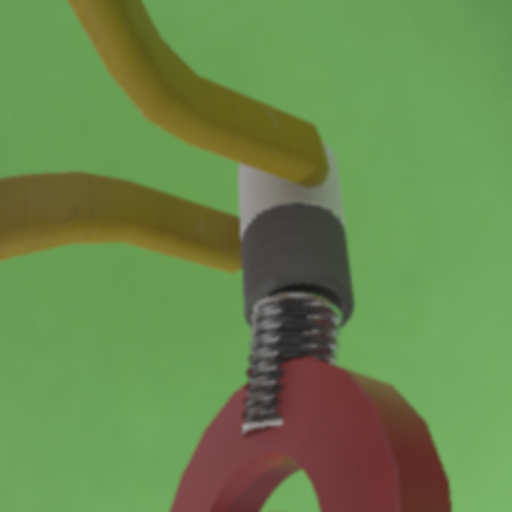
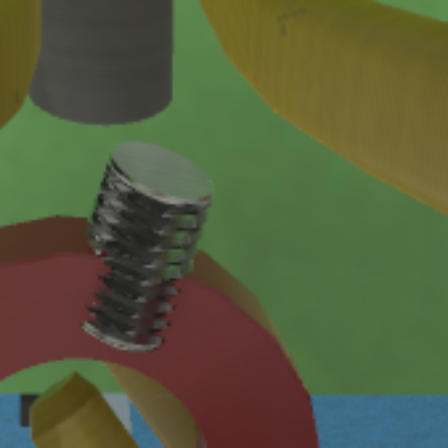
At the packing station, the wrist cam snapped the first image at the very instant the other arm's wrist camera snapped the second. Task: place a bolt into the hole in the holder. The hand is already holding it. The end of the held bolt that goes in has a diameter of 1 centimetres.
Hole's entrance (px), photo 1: (299, 312)
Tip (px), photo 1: (297, 311)
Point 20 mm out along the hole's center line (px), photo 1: (311, 459)
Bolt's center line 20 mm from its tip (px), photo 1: (282, 488)
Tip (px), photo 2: (161, 168)
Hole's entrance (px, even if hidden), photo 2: (99, 95)
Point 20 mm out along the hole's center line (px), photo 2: (98, 298)
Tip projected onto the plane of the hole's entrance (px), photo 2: (162, 114)
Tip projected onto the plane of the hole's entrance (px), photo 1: (294, 276)
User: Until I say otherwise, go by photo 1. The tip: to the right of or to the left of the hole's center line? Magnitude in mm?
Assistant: 0 mm
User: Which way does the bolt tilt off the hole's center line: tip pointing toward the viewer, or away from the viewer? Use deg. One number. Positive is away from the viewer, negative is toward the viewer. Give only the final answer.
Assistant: -13
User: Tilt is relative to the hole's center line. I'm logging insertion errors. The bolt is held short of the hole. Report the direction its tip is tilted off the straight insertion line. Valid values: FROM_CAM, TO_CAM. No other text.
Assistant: TO_CAM
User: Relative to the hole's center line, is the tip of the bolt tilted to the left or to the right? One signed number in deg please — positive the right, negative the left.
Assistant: 9
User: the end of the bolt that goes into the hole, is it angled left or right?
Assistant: right
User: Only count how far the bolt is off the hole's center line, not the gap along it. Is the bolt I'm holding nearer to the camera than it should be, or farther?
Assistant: It's nearer than it should be.
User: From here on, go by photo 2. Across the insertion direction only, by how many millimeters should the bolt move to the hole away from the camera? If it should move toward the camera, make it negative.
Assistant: +3 mm
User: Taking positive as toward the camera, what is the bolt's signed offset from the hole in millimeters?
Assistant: +3 mm
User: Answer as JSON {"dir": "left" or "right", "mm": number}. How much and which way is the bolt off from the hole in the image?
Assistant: {"dir": "right", "mm": 6}
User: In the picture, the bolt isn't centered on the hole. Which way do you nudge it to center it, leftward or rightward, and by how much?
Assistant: Leftward, 6 mm
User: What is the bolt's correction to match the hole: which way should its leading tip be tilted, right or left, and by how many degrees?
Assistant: Left, 15 degrees
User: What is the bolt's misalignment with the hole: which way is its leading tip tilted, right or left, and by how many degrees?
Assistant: Right, 15 degrees
